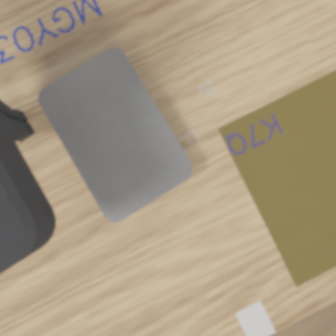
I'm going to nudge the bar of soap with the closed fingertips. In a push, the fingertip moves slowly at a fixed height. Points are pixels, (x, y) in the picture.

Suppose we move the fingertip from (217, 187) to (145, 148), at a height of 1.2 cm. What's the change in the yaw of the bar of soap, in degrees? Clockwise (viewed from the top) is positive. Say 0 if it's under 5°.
0
